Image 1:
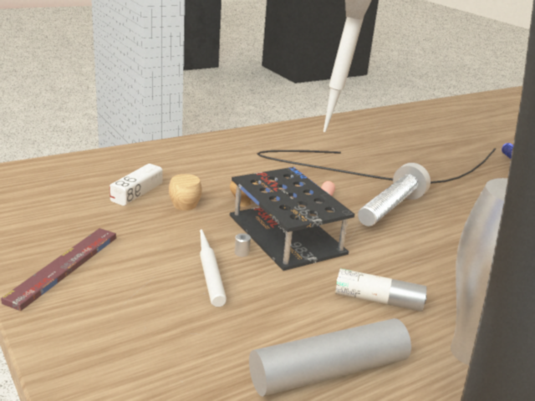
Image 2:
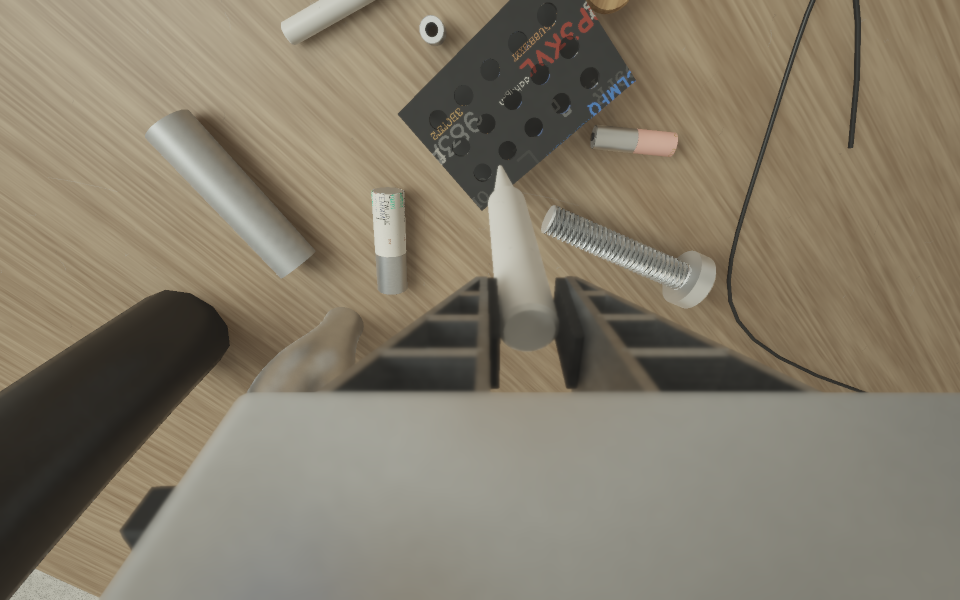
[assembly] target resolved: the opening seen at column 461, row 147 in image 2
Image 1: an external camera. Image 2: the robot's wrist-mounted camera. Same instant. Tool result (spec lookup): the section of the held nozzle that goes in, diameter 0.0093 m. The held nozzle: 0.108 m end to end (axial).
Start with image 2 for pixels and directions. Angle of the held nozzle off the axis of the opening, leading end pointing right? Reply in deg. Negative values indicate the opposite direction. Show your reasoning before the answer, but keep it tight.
Leading end at (500, 167)
50 mm back along its center line: (508, 216)
If it were straight, that would be at (505, 196)
The difference has a component of 4.1 px right
At about 3.26 px/mm, that's 4.1 / 3.26 = 1.3 mm
Its tail end leans asin(1.3 / 50) = 1° that way, so its leading end points left
Final answer: -1

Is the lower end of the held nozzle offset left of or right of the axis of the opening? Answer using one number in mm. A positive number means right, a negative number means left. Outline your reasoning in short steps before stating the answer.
Leading end at (500, 167), opening at (461, 147)
Gap along the axis ≈ 68.8 mm
Pushed straight in, it lands at (496, 145)
Its miss has a component of 35.2 px right
Scale that way ≈ 1.83 px/mm
Offset = 35.2 / 1.83 = 19.2 mm
Final answer: 19.2

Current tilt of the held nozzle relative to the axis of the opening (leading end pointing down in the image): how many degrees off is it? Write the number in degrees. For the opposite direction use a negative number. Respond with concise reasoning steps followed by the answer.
Leading end at (500, 167)
50 mm back along its center line: (508, 216)
If it were straight, that would be at (505, 196)
The difference has a component of 20.2 px down in the image
At about 3.23 px/mm, that's 20.2 / 3.23 = 6.3 mm
Its tail end leans asin(6.3 / 50) = 7° that way, so its leading end points up in the image
Final answer: -7

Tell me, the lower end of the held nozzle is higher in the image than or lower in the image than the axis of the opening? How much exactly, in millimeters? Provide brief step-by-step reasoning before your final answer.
Leading end at (500, 167), opening at (461, 147)
Gap along the axis ≈ 68.8 mm
Pushed straight in, it lands at (496, 145)
Its miss has a component of 1.3 px up in the image
Scale that way ≈ 1.92 px/mm
Offset = 1.3 / 1.92 = 0.7 mm
Final answer: Higher, 0.7 mm
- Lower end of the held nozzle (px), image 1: (324, 131)
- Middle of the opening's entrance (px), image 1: (313, 213)
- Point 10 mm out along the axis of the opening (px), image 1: (314, 203)
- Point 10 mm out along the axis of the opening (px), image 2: (460, 149)
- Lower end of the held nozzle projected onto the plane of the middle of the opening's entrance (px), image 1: (315, 203)
